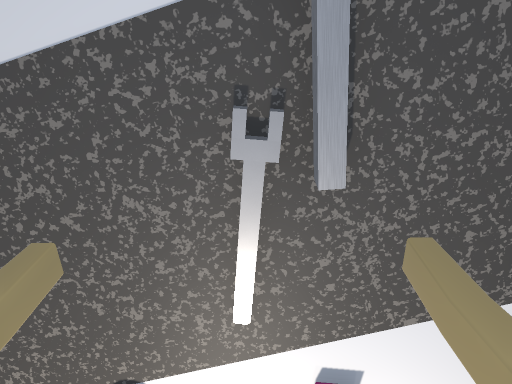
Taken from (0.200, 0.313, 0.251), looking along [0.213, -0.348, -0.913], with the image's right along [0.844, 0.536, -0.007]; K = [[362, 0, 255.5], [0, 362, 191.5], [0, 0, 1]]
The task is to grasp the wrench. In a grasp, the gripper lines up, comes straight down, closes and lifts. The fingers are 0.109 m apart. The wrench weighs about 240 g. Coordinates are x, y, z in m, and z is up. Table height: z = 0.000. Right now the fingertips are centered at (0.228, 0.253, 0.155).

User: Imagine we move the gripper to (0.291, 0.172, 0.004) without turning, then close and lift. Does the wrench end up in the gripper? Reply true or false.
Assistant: true

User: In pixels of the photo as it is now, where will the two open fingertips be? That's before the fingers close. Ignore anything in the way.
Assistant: (193, 257) and (327, 256)
